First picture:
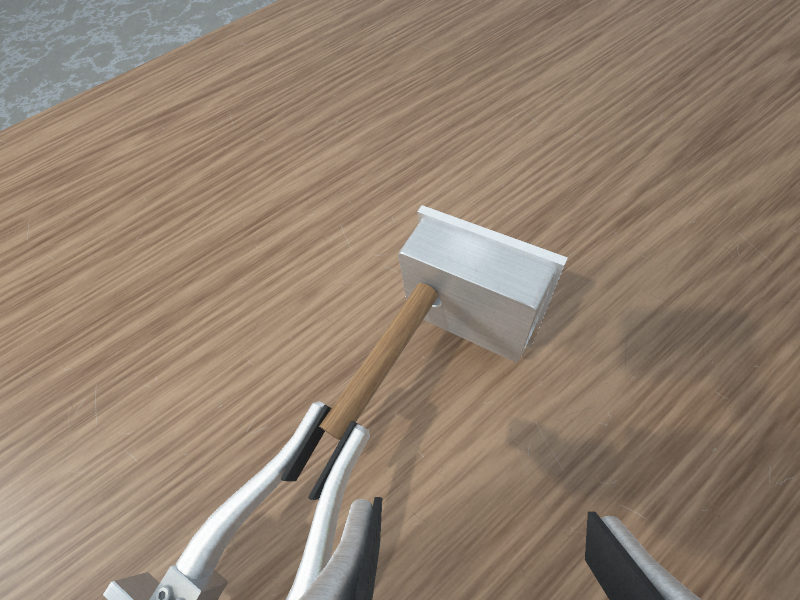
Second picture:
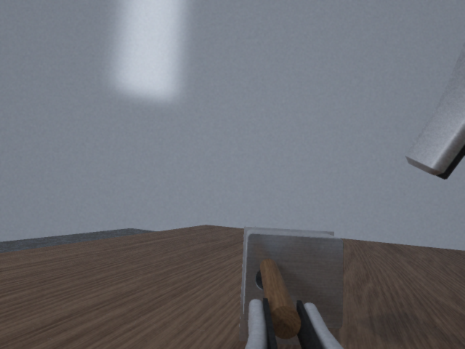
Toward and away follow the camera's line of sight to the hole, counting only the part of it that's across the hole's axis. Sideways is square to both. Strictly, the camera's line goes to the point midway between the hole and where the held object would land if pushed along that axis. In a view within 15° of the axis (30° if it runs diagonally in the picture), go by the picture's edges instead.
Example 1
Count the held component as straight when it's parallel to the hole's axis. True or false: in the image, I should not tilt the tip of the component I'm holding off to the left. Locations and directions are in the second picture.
False
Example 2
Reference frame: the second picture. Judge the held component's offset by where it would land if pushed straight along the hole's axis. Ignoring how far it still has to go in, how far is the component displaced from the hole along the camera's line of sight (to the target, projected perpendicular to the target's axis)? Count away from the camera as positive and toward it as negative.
-8 mm
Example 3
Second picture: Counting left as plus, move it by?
5 mm
